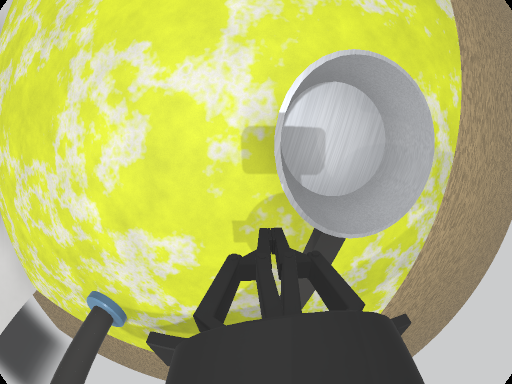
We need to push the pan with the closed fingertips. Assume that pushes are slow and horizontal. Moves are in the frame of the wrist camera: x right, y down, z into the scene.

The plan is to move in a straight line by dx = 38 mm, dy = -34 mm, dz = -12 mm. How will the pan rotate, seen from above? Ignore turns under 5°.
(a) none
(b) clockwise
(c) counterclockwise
a
